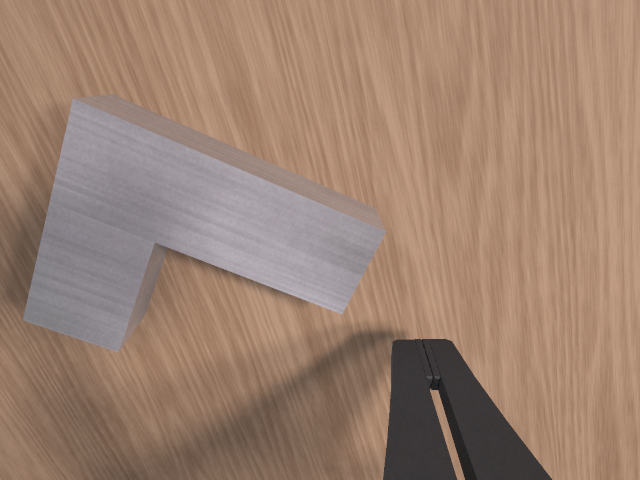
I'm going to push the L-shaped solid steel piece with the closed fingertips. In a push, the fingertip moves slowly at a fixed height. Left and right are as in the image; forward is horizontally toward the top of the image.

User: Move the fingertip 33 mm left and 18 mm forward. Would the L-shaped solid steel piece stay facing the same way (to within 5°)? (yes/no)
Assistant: yes
